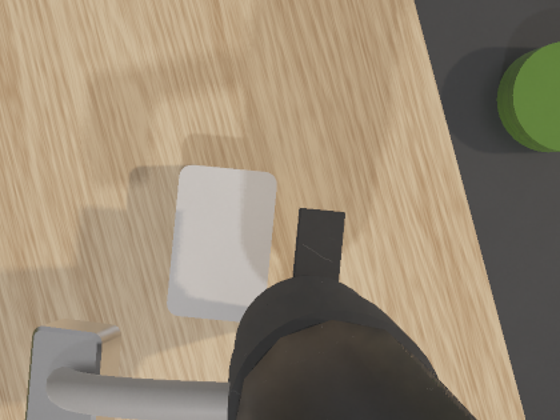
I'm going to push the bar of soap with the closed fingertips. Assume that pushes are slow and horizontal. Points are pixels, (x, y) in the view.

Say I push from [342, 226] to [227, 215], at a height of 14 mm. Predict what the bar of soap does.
It slides, and turns counterclockwise by about 20° (seen from above).
